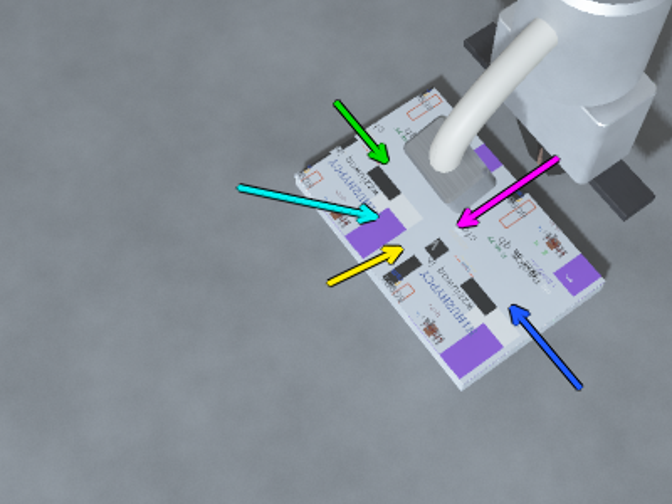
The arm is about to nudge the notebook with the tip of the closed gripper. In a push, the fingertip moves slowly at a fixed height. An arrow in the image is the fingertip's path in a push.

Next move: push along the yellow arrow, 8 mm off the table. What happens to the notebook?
It slides along with almost no turn.
